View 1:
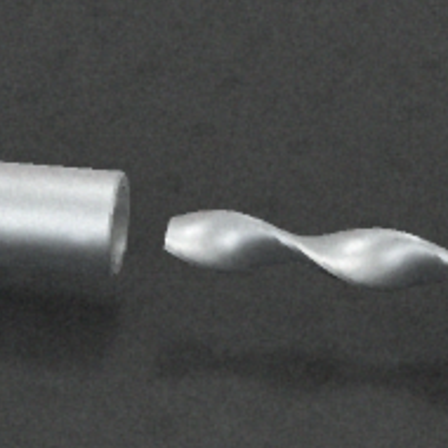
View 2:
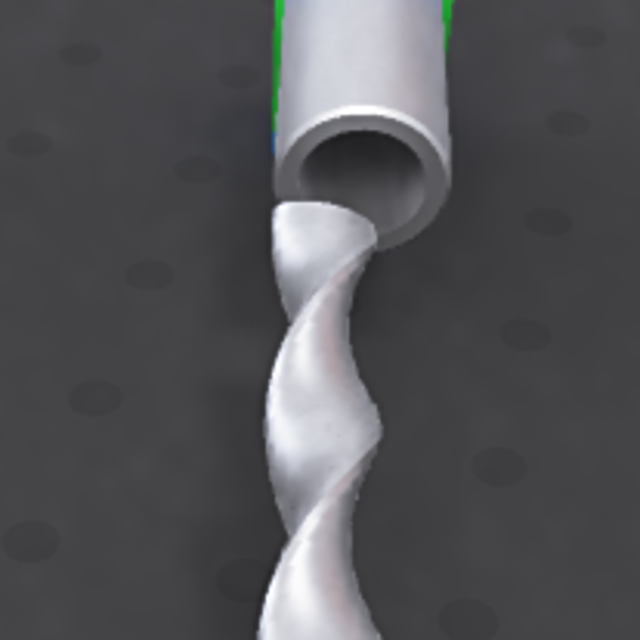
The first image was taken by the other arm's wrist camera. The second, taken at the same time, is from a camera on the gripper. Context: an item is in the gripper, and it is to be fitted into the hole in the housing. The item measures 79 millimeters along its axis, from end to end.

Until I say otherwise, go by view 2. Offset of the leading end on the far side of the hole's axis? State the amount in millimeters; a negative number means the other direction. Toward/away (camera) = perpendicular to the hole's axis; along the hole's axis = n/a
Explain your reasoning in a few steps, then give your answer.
View 2: leading end at (324, 222), hole at (362, 184)
View 1: leading end at (168, 234), hole at (120, 224)
Let g be the gap along the axis, d the offset away from view 2's camera, and s the offset to the right in view 2
s ≈ -2.7 mm
In view 2 it looks 2.7 mm out along the axis: 0.58 g + 0.82 d + 0.01 s = 2.7
In view 1 it looks 6.1 mm out along the axis: 0.98 g + 0.11 d + 0.13 s = 6.1
Solving: g = 6.7 mm, d = -1.4 mm
Answer: -1.4

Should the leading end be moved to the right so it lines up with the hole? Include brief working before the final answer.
Leading end at (324, 222), hole at (362, 184)
Gap along the axis ≈ 6.7 mm
Pushed straight in, it lands at (326, 169)
Its miss has a component of 36.1 px to the left
Scale that way ≈ 13.15 px/mm
Offset = 36.1 / 13.15 = 2.7 mm
Answer: Yes

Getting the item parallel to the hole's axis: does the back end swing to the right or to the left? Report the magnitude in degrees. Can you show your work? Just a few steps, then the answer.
Leading end at (324, 222)
30 mm back along its center line: (323, 531)
If it were straight, that would be at (316, 514)
The difference has a component of 7.2 px to the right
At about 16.2 px/mm, that's 7.2 / 16.2 = 0.4 mm
Its back end leans asin(0.4 / 30) = 1° that way, so its leading end points to the left
Answer: 1° left

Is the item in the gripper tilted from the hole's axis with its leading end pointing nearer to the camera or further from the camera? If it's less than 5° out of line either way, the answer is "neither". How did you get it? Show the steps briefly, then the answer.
If it were straight, the item would be seen about 36° from end-on
It's seen about 39° from end-on
Its back end leans 39 - 36 = 3° further from the camera, so its leading end points nearer to the camera
Answer: neither
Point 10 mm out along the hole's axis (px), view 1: (197, 231)
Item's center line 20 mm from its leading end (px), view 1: (328, 253)
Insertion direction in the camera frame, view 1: [-0.98, -0.10, 0.17]
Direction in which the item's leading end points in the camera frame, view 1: [-0.98, -0.13, 0.12]
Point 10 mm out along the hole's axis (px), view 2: (361, 265)
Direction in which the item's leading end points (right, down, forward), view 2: [0.02, -0.72, 0.69]
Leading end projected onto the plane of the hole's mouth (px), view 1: (116, 230)
